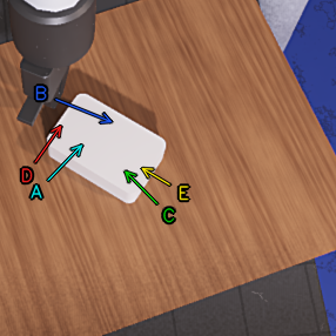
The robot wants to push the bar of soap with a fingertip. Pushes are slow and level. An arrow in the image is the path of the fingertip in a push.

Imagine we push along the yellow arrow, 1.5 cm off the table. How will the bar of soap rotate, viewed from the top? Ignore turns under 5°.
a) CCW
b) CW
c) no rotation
c
